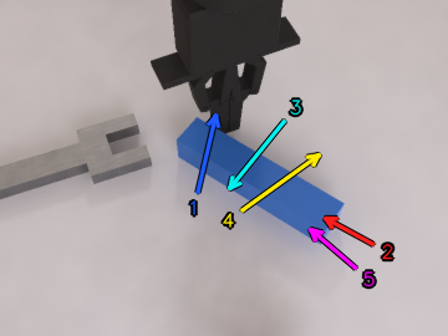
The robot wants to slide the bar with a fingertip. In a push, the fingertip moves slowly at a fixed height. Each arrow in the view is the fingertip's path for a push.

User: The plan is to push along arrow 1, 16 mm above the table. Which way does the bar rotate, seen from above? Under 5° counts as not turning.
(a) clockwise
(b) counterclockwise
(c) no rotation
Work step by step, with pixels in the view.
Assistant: The push goes from (197, 191) to (215, 115).
In the view, it goes mostly up.
The center of mass is at (257, 179).
The push's line passes left of the center of mass.
Pushing up, left of the center of mass, turns it clockwise.
Answer: a
